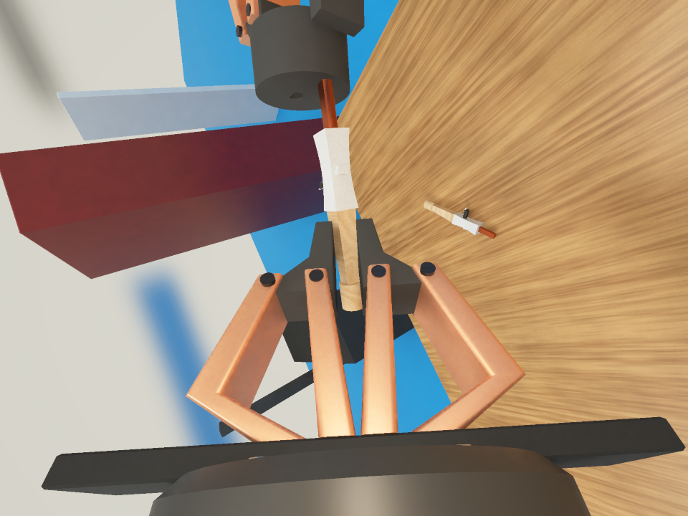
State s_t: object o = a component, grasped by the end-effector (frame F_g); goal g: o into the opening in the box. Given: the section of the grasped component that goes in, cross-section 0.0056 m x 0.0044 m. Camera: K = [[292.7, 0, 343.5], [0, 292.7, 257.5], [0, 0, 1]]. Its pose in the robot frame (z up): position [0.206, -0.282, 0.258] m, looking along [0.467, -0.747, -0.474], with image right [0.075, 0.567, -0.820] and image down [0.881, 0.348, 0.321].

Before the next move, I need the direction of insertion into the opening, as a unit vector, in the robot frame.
[-0.94, -0.27, -0.19]
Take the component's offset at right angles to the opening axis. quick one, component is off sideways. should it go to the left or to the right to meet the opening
to the left
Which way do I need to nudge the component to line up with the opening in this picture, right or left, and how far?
Left, 10.9 mm
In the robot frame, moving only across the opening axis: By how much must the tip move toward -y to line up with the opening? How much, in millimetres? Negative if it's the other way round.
20.1
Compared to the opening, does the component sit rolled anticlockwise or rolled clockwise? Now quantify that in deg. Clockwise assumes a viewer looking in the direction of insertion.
Can't tell exactly from this view: probably between 6.0° anticlockwise and 36.0° anticlockwise. I'd look again from closer, or from another side.
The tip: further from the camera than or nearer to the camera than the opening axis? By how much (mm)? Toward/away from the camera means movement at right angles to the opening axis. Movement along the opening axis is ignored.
nearer, 17.8 mm
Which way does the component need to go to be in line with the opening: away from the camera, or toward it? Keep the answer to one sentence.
It needs to go away from the camera.
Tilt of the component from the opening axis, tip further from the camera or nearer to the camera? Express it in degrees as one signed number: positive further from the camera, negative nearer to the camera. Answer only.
-4.7
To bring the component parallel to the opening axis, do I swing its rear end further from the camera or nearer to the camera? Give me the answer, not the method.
nearer
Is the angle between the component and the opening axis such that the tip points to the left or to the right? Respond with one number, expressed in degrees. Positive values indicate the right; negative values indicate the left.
-3.9
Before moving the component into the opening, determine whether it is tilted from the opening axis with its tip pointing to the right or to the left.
left
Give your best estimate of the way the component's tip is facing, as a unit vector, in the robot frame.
[-0.97, -0.24, -0.10]
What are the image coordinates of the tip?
[324, 81]
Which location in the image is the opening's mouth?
[295, 96]
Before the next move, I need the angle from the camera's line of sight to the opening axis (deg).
69.0°
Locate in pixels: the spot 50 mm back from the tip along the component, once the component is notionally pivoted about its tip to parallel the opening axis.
[334, 225]
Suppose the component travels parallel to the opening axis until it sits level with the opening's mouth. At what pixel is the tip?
[323, 74]
